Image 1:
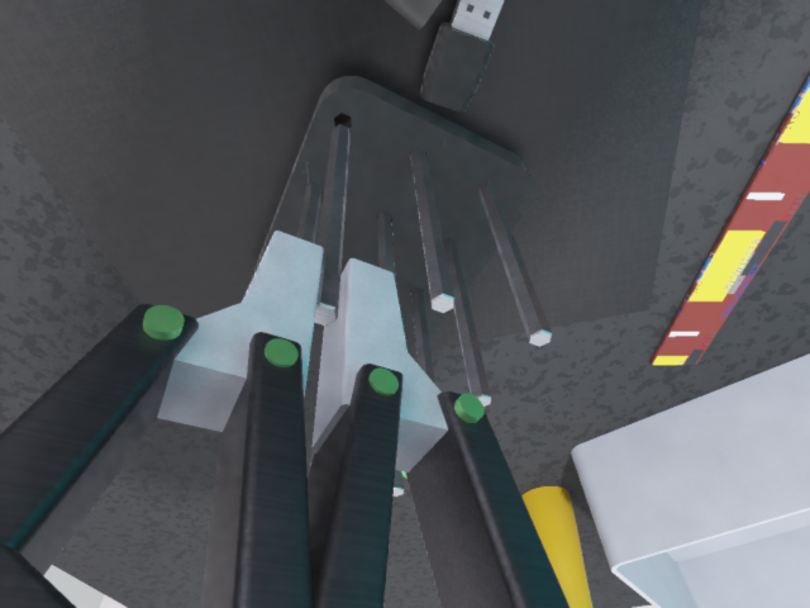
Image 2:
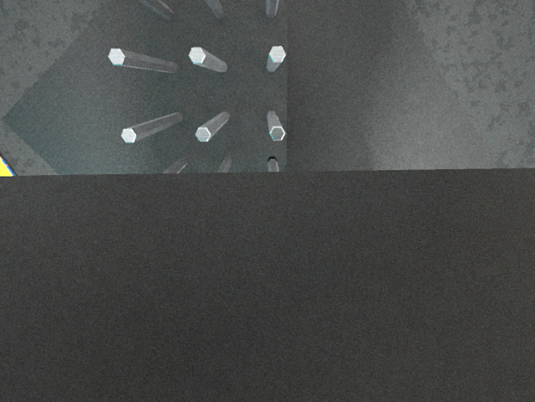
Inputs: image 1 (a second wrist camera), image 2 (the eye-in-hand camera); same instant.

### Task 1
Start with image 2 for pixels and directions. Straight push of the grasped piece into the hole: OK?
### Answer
Yes. It's lined up and straight, so slide it straight in.

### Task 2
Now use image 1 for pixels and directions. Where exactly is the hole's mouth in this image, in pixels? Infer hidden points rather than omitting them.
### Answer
(342, 122)

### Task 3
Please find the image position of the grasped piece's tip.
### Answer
(341, 132)

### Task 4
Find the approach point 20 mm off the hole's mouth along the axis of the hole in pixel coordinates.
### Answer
(340, 149)

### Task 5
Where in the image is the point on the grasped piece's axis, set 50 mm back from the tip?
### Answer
(332, 222)

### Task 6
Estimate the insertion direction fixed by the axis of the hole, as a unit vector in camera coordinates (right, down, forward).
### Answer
[-0.05, -0.66, 0.75]

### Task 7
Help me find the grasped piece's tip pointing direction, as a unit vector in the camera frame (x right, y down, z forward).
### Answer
[-0.06, -0.66, 0.75]

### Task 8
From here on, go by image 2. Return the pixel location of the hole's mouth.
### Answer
(272, 160)

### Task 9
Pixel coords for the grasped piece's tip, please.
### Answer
(272, 163)

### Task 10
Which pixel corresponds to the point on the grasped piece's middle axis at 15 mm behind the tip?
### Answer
(273, 169)

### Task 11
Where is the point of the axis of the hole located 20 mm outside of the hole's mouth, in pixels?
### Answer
(273, 168)

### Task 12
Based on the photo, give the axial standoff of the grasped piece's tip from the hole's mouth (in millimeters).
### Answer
8.2 mm

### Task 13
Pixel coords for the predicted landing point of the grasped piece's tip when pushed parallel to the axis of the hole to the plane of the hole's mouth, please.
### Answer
(272, 160)

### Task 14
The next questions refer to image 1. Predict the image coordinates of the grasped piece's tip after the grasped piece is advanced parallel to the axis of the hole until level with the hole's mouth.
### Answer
(342, 122)

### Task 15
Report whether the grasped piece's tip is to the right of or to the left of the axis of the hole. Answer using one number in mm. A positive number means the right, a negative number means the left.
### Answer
-0.1
